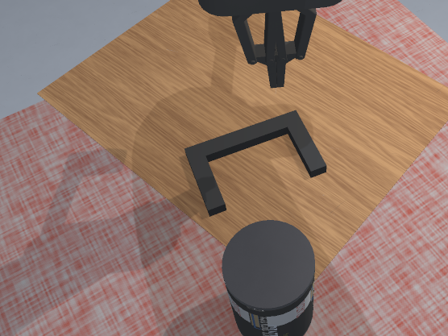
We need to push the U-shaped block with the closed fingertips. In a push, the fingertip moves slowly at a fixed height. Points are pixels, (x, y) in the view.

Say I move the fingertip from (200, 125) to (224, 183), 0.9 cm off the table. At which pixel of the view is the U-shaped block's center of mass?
(251, 152)

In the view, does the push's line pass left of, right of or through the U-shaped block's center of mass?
Left of it

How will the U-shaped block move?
It slides, and turns counterclockwise by about 35° (seen from above).
